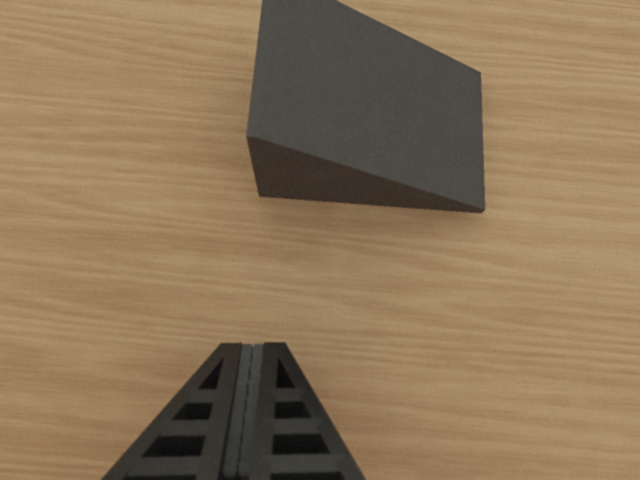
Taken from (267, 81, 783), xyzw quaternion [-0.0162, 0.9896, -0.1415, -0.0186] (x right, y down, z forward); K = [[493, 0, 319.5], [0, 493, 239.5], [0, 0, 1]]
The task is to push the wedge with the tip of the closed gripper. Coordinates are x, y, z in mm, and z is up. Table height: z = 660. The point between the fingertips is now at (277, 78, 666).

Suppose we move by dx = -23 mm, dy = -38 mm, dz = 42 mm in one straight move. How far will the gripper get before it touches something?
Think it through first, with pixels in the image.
Path of the gripper's tip: (254, 369) to (382, 130)
Height above the table: 6 mm to 49 mm
Nothing is in the way.
Answer: All the way
